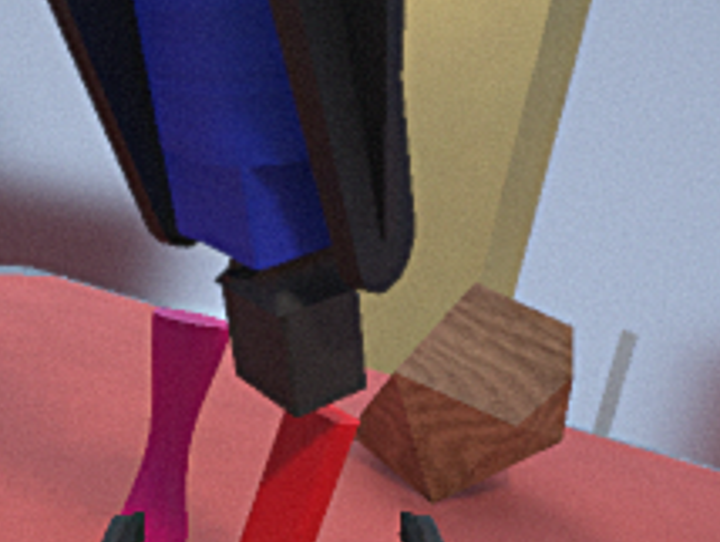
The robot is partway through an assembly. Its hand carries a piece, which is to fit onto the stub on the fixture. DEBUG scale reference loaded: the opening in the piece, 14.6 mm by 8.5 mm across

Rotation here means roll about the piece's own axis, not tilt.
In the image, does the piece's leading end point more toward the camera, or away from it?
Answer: away

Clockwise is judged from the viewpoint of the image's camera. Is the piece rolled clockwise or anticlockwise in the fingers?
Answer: clockwise
